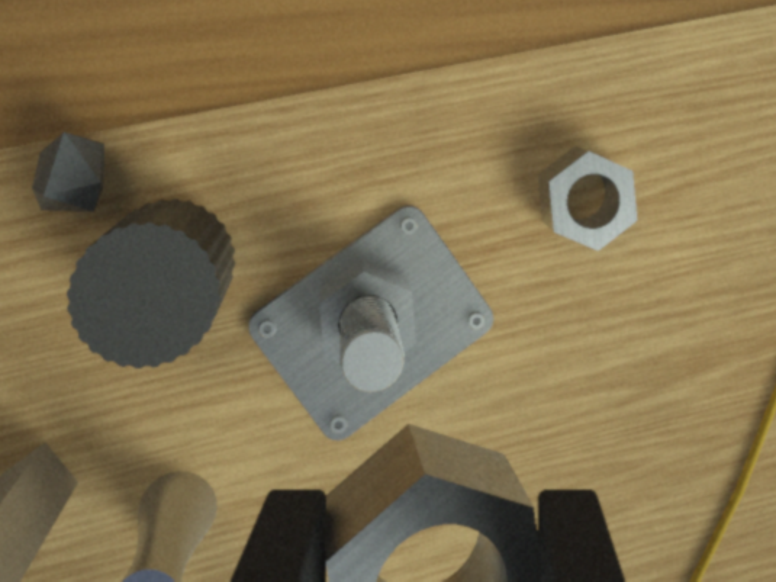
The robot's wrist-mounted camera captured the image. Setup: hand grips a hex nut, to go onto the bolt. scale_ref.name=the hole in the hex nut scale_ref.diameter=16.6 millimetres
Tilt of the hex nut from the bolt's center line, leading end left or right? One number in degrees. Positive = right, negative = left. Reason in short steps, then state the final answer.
Leading end at (421, 527)
10 mm back along its center line: (435, 574)
If it were straight, that would be at (430, 576)
The difference has a component of 5.2 px right
At about 8.1 px/mm, that's 5.2 / 8.1 = 0.6 mm
Its tail end leans asin(0.6 / 10) = 3° that way, so its leading end points left
=> -3
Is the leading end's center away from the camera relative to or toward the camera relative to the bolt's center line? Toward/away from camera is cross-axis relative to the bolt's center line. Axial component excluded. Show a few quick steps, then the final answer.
Leading end at (421, 527), bolt at (372, 361)
Gap along the axis ≈ 85.9 mm
Pushed straight on, it lands at (383, 315)
Its miss has a component of 43.9 px toward the camera
Scale that way ≈ 4.02 px/mm
Offset = 43.9 / 4.02 = 10.9 mm
=> toward
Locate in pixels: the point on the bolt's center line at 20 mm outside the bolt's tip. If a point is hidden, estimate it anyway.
(376, 398)
